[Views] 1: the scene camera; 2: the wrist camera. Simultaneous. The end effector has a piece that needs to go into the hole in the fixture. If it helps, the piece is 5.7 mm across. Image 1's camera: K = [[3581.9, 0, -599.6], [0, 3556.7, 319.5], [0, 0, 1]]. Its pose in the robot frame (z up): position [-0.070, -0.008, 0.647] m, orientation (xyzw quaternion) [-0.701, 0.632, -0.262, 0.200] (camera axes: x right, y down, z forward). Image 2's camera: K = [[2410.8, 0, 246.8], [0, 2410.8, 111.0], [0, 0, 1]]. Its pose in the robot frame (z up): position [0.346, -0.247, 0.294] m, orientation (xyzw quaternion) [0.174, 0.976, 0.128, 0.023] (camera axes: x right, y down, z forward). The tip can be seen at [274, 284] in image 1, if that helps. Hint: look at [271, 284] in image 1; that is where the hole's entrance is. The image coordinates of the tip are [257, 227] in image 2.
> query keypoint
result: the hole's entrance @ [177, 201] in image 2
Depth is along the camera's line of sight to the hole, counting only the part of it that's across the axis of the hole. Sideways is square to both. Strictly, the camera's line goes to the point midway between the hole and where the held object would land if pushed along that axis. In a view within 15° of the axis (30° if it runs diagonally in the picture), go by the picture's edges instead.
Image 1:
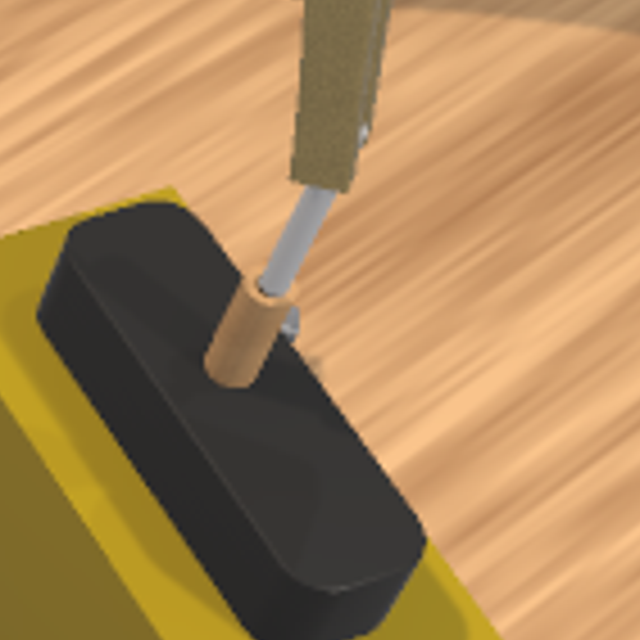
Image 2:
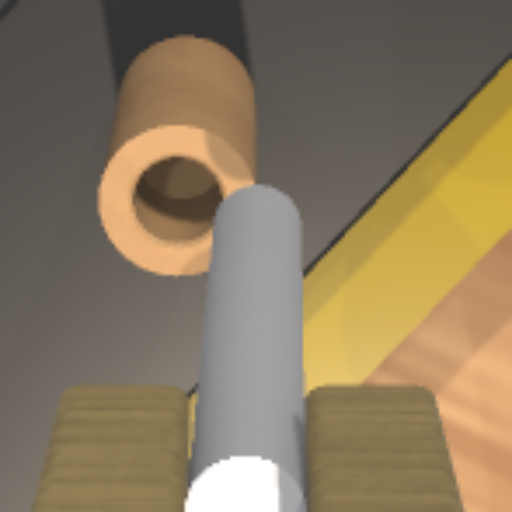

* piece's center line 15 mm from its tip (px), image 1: [299, 233]
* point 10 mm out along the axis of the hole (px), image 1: [287, 251]
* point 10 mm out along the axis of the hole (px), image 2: [173, 248]
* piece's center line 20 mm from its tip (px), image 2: [253, 334]
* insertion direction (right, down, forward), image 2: [0.00, -0.26, 0.97]
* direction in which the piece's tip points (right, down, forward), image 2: [0.02, -0.26, 0.97]
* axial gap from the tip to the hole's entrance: 6.0 mm
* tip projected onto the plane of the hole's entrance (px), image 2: [257, 199]
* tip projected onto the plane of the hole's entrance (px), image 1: [264, 304]
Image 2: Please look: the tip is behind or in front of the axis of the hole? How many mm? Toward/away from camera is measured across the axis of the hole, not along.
in front, 0.3 mm
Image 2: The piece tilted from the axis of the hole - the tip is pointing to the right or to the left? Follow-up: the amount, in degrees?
right, 1 degree
